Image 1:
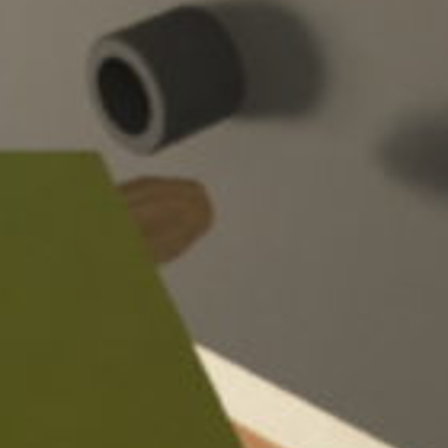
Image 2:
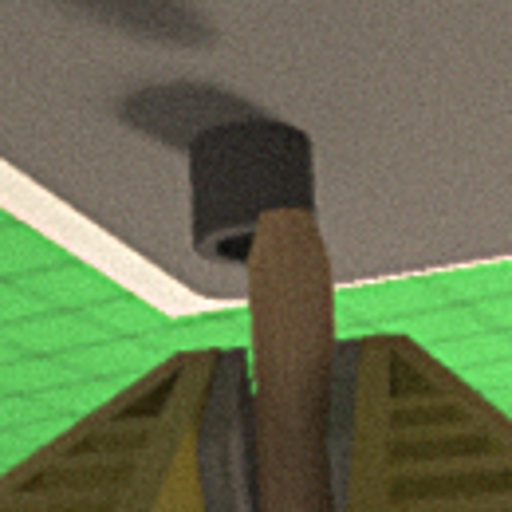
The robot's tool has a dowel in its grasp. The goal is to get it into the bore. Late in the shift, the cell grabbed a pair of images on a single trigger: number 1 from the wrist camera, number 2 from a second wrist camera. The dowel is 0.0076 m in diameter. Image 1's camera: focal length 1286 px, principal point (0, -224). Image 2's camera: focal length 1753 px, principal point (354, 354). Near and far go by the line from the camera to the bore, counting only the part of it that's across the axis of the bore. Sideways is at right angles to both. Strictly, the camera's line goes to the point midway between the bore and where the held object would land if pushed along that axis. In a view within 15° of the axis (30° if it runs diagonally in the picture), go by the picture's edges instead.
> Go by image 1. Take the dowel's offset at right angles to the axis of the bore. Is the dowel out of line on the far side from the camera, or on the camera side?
On the camera side, 5.9 mm.

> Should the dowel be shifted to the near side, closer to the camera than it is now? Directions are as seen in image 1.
No

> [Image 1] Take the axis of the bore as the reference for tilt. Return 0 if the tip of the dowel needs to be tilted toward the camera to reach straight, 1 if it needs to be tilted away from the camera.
1

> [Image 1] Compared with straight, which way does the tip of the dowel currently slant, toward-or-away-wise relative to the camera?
Toward the camera

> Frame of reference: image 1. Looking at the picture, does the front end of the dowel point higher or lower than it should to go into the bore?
lower
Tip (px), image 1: (198, 204)
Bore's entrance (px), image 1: (123, 96)
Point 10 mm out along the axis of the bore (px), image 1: (42, 131)
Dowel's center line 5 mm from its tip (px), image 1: (151, 220)
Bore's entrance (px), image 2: (255, 247)
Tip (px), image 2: (286, 214)
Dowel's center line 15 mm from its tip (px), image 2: (296, 381)
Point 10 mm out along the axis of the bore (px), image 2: (260, 346)
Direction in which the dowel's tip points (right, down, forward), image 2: [-0.06, -0.99, 0.12]
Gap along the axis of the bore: 1.7 mm
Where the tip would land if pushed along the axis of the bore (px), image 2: (285, 196)
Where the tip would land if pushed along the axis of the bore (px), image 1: (212, 197)
